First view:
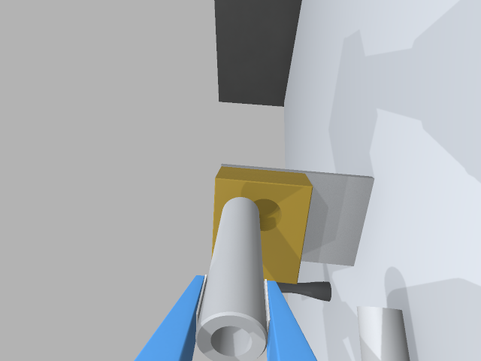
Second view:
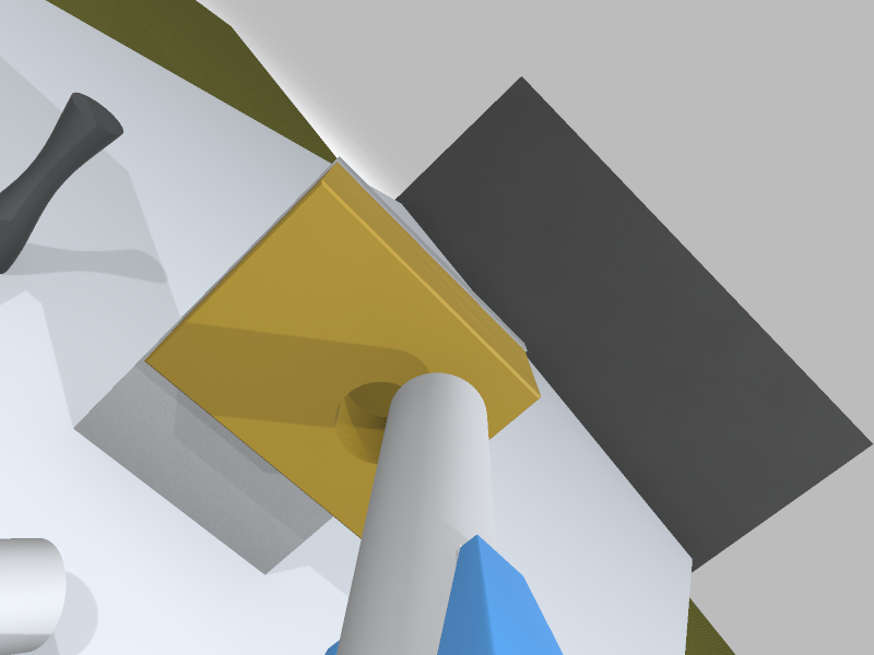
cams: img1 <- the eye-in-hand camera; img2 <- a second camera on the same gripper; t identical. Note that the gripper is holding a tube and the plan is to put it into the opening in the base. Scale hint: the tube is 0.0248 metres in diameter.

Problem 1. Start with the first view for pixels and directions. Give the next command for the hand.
Swing the tube's tail end 3 degrees closer to the camera, pivoting on its tip. Move the tube 16.1 mm right and 5.3 mm farther from the camera. Then slide it straight in.
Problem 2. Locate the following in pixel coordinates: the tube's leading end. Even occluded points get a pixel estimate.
(240,214)
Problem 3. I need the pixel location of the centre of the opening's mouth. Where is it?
(263,215)
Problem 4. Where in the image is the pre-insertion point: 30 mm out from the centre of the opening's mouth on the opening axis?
(264,236)
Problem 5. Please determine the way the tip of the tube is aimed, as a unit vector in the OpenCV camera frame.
[0.03, -0.34, 0.94]
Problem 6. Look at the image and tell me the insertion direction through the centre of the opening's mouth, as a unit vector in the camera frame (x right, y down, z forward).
[0.06, -0.30, 0.95]
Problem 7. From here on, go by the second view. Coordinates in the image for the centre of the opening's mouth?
(381,424)
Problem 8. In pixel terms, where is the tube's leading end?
(437,417)
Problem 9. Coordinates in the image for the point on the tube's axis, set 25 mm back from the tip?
(434,470)
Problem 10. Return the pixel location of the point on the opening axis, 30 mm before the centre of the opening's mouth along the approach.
(374,486)
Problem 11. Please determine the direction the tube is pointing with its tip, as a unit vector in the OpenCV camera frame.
[0.03, -0.34, 0.94]
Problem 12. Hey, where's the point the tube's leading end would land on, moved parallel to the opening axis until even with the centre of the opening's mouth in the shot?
(436,397)
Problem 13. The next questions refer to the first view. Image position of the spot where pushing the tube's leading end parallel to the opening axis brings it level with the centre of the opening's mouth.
(241,207)
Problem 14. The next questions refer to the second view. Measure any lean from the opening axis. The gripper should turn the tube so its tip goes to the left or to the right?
So the tip goes to the left.
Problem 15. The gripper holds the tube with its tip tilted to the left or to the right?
The tip is tilted to the right.
